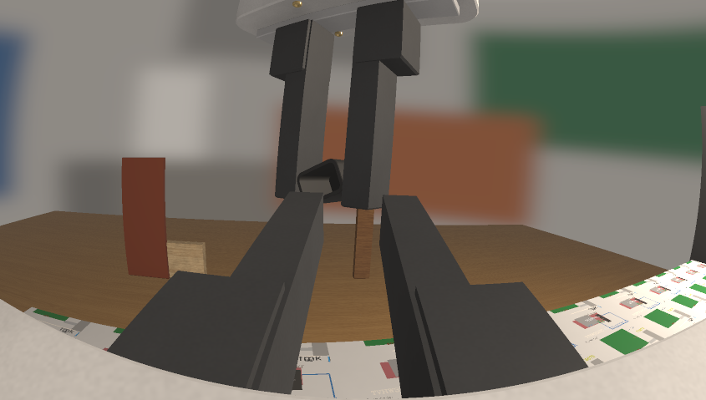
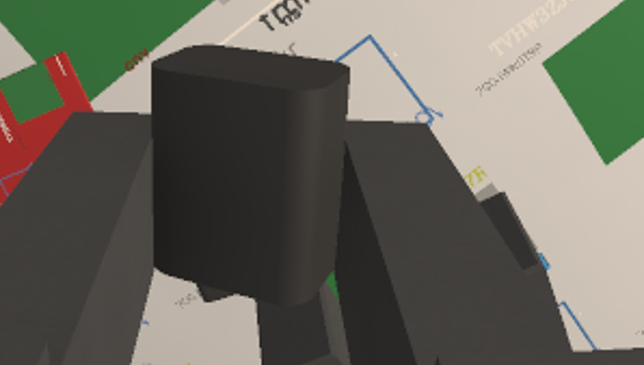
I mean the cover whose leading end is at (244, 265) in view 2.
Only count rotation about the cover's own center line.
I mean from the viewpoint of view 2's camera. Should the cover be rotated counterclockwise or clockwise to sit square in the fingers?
counterclockwise
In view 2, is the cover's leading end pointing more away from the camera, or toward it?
away
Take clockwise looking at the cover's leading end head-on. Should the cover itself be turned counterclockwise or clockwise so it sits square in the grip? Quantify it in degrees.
24 degrees clockwise
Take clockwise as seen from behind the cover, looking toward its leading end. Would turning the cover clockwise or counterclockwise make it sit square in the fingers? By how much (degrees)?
24 degrees counterclockwise
